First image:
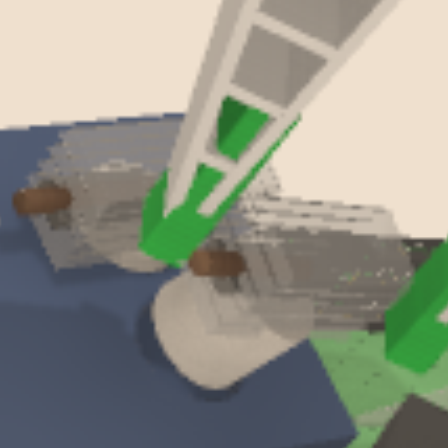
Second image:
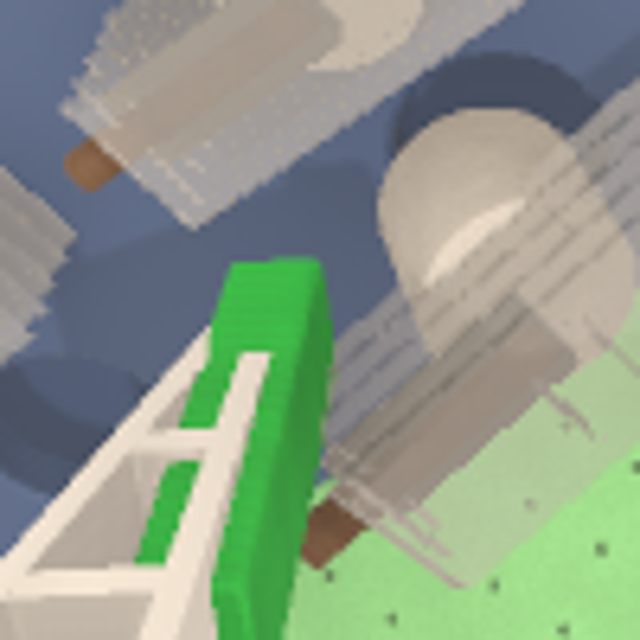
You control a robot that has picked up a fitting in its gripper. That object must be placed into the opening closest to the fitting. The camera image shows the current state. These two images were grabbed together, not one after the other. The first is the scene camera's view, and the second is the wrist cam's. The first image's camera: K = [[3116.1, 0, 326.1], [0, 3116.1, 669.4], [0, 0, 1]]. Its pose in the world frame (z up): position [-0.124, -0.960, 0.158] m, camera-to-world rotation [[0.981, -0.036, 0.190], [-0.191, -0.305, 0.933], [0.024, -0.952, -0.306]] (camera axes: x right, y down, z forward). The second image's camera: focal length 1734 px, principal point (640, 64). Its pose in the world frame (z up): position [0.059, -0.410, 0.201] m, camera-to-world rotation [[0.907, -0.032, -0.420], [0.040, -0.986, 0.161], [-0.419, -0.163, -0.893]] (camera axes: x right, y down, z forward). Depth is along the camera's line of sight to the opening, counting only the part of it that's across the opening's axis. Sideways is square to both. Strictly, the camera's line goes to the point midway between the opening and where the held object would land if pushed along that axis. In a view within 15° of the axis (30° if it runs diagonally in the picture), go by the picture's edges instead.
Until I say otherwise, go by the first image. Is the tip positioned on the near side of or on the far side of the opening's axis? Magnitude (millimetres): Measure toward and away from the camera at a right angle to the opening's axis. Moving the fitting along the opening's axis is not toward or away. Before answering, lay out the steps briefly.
The first image: tip at (192, 337), opening at (193, 345)
The second image: tip at (477, 195), opening at (499, 150)
Let g be the gap along the axis, d the offset away from the first image's camera, and s the offset to the right in the first image
s ≈ -1.0 mm
In the first image it looks 1.0 mm out along the axis: 0.72 g + 0.69 d = 1.0
In the second image it looks 5.0 mm out along the axis: 0.54 g - 0.8 d + 0.24 s = 5.0
Solving: g = 4.7 mm, d = -3.4 mm
Answer: near side, 3.4 mm
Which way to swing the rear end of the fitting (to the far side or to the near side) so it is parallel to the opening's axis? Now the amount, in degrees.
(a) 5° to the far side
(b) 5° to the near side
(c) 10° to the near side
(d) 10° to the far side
c
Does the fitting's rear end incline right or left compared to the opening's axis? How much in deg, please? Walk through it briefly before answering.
Tip at (192, 337)
30 mm back along its center line: (311, 263)
If it were straight, that would be at (271, 246)
The difference has a component of 41.6 px right
At about 5.57 px/mm, that's 41.6 / 5.57 = 7.5 mm
Its rear end leans asin(7.5 / 30) = 14° that way, so its tip points left
Answer: right, 14°
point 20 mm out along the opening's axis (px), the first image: (244, 286)
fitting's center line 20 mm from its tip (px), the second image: (527, 292)
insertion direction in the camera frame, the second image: [-0.03, -0.50, 0.87]
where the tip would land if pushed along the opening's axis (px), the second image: (480, 171)
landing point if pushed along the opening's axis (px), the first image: (181, 351)
